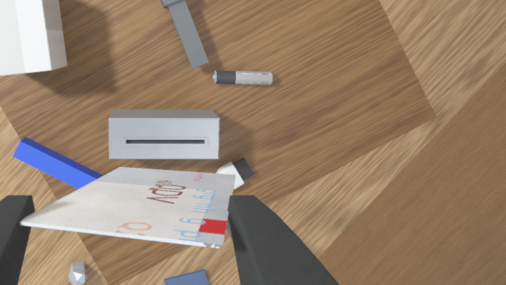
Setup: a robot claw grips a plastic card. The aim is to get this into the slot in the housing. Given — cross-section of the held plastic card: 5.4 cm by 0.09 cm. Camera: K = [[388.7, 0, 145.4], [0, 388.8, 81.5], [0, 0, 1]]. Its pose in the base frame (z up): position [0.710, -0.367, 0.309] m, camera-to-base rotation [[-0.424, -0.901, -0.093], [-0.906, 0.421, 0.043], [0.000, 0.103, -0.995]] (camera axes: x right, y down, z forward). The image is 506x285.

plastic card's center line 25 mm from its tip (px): (164, 182)
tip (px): (175, 171)
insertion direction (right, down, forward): [0.00, -0.10, 0.99]
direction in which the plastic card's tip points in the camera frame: [0.26, 0.04, 0.97]
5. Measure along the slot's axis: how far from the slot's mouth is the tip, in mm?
Unclear when looking along the axis: roughly 82 to 111 mm. A side view would help.
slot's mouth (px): (165, 141)
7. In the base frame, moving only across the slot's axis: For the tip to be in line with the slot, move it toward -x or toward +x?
-x
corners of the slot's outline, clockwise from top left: (126, 140), (204, 140), (204, 143), (126, 143)
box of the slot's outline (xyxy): [126, 140, 204, 143]
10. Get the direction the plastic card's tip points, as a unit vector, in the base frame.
[-0.24, -0.17, -0.96]
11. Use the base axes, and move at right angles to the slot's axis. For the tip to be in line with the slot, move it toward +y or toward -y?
+y
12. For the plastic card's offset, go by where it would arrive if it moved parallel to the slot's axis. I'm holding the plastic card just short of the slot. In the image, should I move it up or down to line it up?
down
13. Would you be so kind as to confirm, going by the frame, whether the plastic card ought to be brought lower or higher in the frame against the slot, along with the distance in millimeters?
Lower, 11 mm
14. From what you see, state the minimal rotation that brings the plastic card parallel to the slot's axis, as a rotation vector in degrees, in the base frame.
[10, -14, 0]
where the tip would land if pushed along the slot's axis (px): (165, 126)
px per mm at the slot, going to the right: 1.4
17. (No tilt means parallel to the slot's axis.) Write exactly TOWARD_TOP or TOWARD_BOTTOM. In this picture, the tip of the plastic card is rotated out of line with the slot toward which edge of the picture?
TOWARD_BOTTOM
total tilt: 17°
